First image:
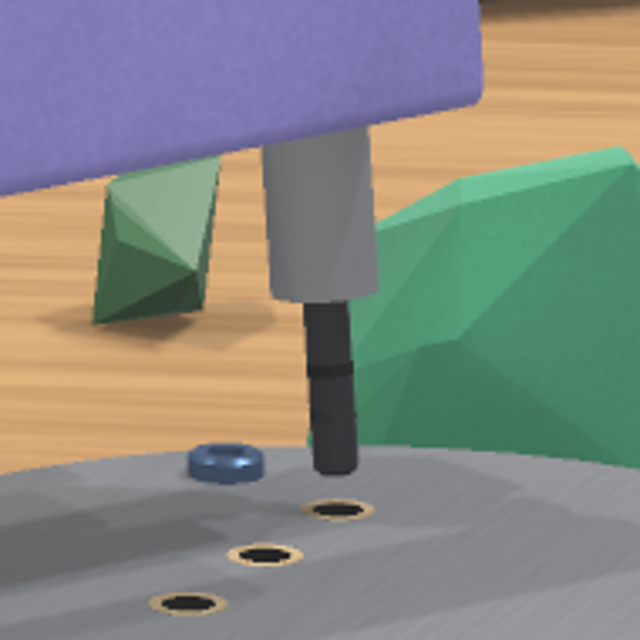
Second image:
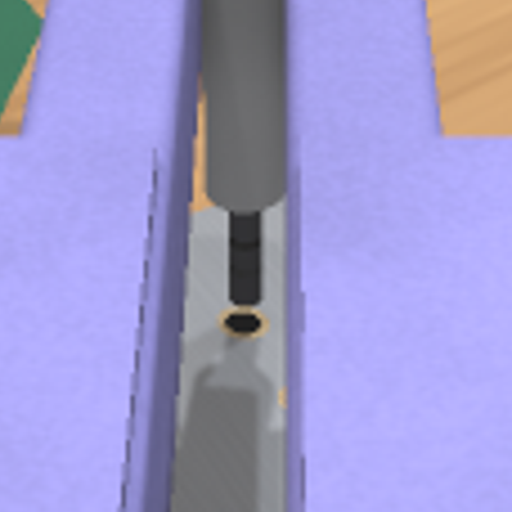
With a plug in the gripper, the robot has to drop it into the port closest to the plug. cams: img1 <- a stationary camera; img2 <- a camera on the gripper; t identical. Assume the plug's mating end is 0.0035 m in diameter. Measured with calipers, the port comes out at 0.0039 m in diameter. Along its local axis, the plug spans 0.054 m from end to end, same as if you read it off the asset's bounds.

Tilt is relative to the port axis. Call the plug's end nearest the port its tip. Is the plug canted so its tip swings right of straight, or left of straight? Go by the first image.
Right
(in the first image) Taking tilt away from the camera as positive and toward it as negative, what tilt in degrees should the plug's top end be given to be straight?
-2.6°
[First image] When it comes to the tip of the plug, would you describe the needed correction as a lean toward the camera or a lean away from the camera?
Away
